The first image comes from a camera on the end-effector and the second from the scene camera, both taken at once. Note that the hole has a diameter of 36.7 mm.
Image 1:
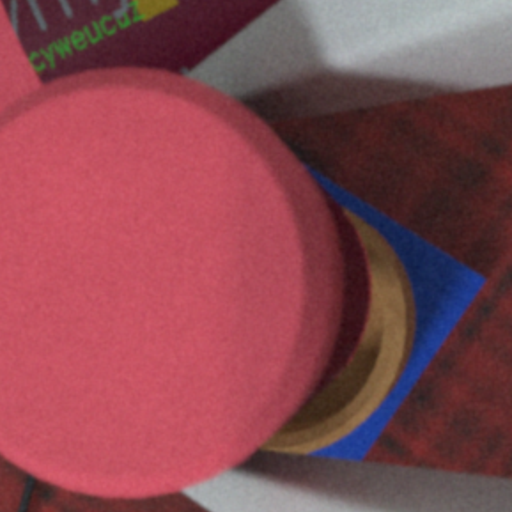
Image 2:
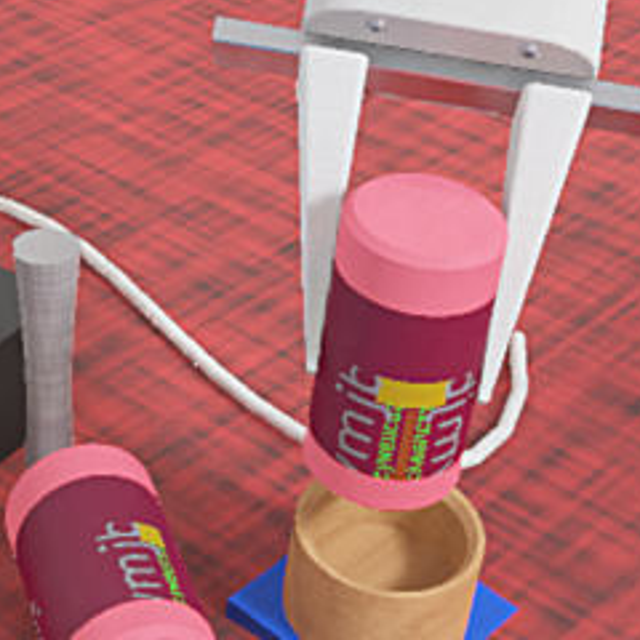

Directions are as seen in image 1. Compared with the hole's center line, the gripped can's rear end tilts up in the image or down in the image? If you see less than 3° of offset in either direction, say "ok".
ok
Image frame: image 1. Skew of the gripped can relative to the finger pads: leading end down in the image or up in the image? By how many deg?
0.0°
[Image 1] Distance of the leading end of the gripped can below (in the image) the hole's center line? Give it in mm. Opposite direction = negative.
-5
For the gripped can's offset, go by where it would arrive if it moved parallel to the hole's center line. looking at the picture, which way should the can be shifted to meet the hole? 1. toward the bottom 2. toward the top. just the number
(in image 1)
1
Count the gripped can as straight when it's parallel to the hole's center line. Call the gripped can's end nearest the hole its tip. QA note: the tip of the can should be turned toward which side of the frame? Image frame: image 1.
Right
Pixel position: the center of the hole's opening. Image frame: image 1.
(267, 322)
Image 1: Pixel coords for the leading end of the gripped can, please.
(247, 291)
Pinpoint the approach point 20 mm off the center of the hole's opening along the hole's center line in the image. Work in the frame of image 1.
(239, 326)
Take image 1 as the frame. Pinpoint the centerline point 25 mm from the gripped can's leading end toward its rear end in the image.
(213, 289)
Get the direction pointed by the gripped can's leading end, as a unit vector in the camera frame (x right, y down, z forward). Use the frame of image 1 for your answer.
[0.23, -0.06, 0.97]
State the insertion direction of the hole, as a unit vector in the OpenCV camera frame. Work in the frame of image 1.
[0.27, -0.06, 0.96]
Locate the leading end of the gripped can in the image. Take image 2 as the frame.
(380, 463)
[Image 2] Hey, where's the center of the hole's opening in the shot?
(390, 526)
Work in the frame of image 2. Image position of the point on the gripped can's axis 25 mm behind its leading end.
(396, 374)
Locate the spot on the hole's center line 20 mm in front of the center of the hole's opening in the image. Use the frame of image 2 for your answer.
(403, 461)
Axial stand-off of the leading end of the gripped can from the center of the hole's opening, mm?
17 mm
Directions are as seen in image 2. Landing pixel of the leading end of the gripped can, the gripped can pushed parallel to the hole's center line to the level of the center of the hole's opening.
(369, 520)
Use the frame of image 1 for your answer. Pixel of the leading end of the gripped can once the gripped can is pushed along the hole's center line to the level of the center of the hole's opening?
(271, 292)
